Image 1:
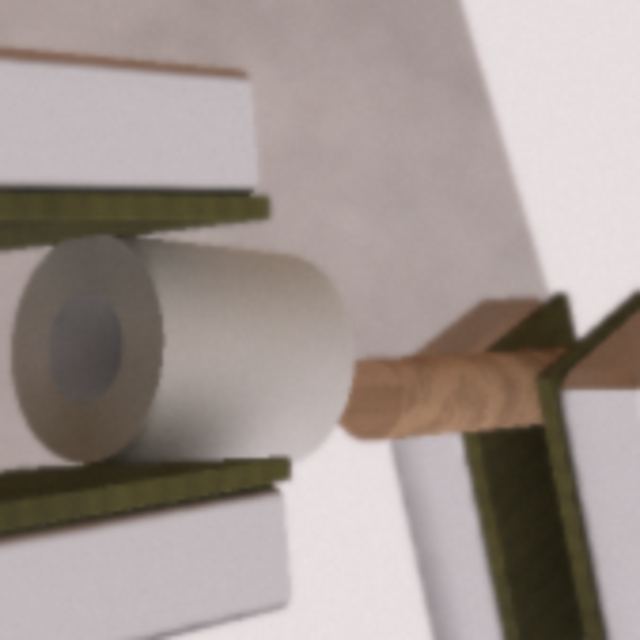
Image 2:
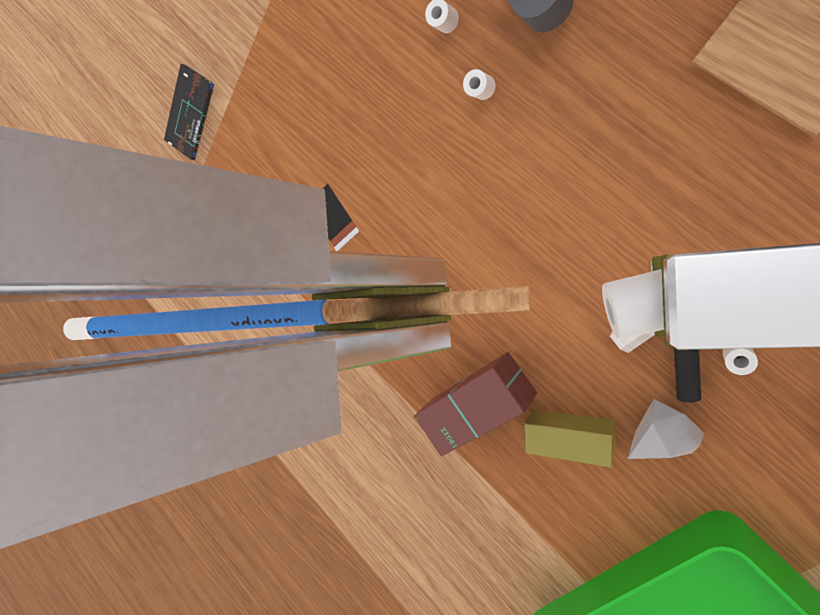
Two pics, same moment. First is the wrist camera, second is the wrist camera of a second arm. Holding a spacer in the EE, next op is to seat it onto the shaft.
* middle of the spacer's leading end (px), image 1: (276, 361)
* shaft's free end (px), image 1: (367, 400)
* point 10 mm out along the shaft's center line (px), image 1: (297, 405)
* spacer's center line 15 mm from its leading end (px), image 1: (117, 349)
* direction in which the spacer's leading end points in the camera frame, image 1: [0.76, 0.05, 0.65]
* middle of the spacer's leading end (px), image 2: (610, 311)
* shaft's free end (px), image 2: (529, 298)
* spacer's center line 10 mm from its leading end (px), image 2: (650, 302)
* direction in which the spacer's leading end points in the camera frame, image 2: [-0.94, 0.24, 0.23]
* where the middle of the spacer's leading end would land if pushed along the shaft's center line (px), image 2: (531, 316)
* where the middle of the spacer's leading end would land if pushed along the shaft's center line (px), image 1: (421, 354)
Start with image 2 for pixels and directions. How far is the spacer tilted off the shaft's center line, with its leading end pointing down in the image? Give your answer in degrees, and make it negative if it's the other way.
10.4
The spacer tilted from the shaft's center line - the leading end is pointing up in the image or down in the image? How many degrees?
down, 10.4°
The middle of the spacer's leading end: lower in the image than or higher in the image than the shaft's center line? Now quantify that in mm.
lower, 4.9 mm
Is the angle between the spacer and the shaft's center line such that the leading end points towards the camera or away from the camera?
towards
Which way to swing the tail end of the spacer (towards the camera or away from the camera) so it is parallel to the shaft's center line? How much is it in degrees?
towards, 4.4°
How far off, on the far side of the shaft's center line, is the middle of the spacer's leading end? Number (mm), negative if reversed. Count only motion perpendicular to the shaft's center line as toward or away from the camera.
3.6
